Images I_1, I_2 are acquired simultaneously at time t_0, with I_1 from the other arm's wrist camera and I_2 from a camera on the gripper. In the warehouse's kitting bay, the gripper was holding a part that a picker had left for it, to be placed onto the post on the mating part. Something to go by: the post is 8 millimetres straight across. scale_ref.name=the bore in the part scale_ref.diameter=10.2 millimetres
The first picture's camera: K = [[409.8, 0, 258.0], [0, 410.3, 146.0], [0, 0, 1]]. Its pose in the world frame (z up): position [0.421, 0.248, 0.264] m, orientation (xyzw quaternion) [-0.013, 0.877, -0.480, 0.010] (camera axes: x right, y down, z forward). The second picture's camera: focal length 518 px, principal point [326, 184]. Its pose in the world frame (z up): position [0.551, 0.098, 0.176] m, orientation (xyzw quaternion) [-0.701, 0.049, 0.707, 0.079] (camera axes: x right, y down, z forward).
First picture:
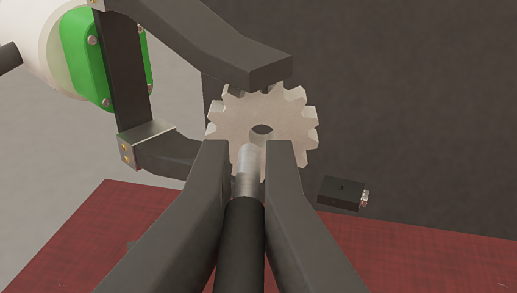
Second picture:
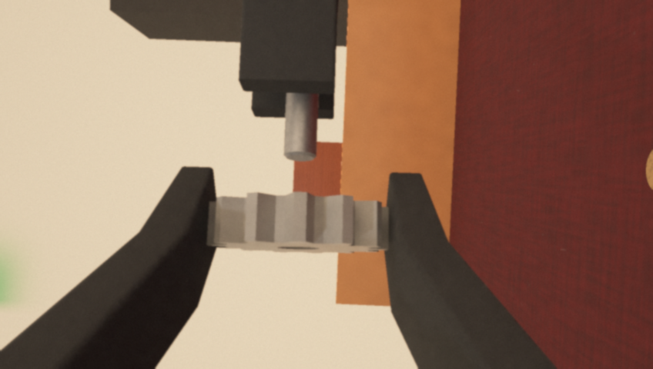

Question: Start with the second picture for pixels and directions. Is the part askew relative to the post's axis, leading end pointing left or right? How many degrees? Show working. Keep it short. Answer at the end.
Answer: Leading end at [299, 206]
10 mm back along its center line: [298, 247]
If it were straight, that would be at [298, 247]
The difference has a component of 0.4 px right
At about 4.13 px/mm, that's 0.4 / 4.13 = 0.1 mm
Its back end leans asin(0.1 / 10) = 1° that way, so its leading end points left
Final answer: Left, 1°

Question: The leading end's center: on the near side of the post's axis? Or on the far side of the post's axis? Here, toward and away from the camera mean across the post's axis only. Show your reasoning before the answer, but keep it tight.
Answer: The second picture: leading end at [299, 206], post at [299, 158]
The first picture: leading end at [261, 136], post at [250, 151]
Let g be the gap along the axis, d the offset away from the second picture's camera, and s the offset to the right in the second picture
s ≈ 0.4 mm
In the second picture it looks 11.9 mm out along the axis: 0.97 g + 0.23 d = 11.9
In the first picture it looks 3.9 mm across the axis (right is positive): 0.99 d + 0.15 s = 3.9
Solving: g = 11.3 mm, d = 3.9 mm
Final answer: Far side
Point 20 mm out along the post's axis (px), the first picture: [252, 124]
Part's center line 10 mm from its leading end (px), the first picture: [262, 123]
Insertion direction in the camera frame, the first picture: [-0.03, 0.53, -0.85]
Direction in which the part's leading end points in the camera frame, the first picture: [-0.03, 0.52, -0.85]
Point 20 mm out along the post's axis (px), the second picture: [296, 240]
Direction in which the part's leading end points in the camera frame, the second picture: [0.02, -0.98, 0.18]
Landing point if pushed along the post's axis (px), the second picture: [301, 161]
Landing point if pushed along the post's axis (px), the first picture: [261, 152]
